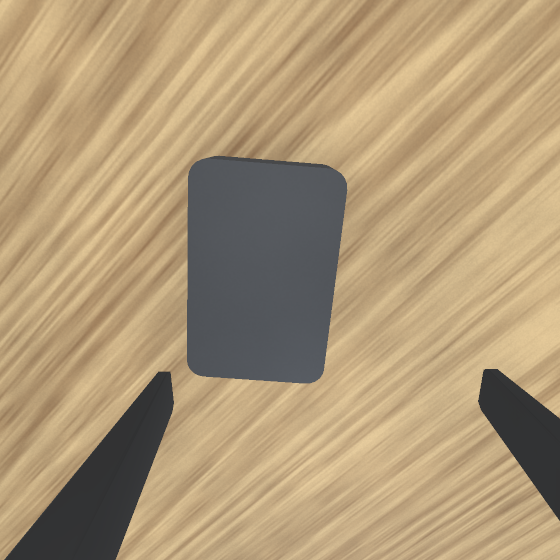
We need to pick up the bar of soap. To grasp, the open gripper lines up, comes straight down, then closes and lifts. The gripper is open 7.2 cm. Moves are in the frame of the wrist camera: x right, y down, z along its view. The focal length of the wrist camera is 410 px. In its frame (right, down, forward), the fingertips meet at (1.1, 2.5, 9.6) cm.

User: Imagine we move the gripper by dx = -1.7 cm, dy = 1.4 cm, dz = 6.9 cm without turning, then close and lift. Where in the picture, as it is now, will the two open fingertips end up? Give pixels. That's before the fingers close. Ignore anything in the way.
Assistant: (174, 378) and (354, 377)

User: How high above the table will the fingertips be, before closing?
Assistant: 1.0 cm

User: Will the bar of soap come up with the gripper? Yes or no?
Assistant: No
